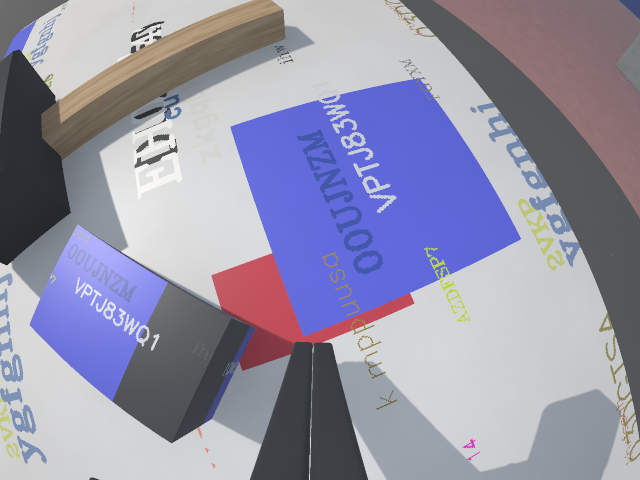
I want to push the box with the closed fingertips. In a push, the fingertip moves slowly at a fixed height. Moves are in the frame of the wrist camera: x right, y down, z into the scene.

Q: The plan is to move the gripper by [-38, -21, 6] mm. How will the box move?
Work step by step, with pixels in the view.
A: The push goes from [312, 354] to [201, 286].
In the view, it goes mostly left.
The center of mass is at [140, 330]. Projected to the push's height, it's at [144, 331].
The push's line passes above the center of mass.
Pushing left, above the center of mass, turns it counterclockwise.
Answer: It slides, and turns counterclockwise by about 20° (seen from above).

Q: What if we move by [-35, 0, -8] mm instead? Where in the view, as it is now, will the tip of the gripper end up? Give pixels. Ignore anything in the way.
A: [200, 358]
